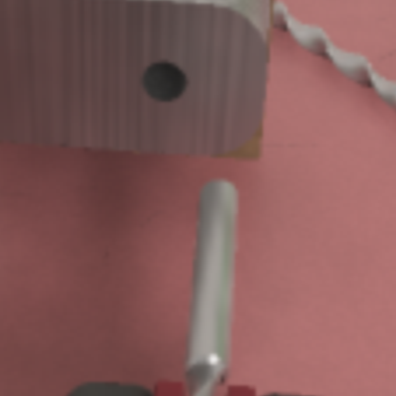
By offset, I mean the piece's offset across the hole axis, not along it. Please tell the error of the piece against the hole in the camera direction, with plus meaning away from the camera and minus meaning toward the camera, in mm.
+6.9 mm
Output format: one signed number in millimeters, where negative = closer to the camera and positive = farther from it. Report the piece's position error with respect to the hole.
6.9
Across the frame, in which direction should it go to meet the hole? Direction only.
left
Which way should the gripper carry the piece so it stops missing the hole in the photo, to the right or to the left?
It should carry it to the left.
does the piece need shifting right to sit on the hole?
no
